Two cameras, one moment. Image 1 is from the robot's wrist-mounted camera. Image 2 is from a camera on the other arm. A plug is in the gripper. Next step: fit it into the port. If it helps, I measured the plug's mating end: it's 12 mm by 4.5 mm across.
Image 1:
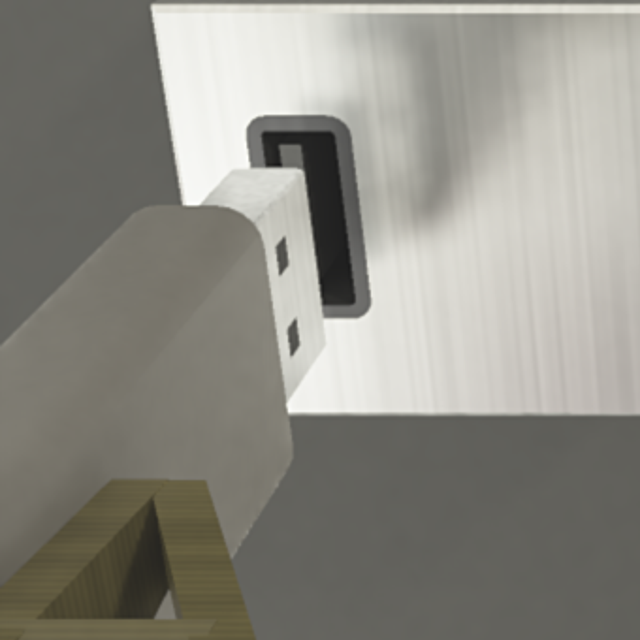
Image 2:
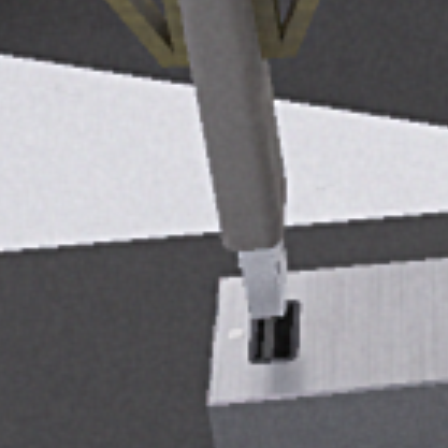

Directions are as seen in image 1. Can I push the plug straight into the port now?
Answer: Yes. It's lined up and straight, so slide it straight in.
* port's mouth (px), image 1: (309,219)
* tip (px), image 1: (280,258)
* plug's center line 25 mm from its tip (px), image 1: (123,456)
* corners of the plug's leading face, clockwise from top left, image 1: (230,167), (304,167), (328,346), (256,346)
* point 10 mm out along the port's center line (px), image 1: (260,283)
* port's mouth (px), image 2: (274,331)
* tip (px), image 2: (268,292)
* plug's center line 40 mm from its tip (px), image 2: (223,24)
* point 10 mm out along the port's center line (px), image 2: (264,270)
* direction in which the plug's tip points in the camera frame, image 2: [0.04, 0.83, 0.56]
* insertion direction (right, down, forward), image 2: [0.04, 0.83, 0.56]
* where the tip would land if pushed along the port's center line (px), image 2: (275,331)
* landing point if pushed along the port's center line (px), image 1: (310,218)
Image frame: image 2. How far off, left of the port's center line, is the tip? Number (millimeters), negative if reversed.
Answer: -0.1
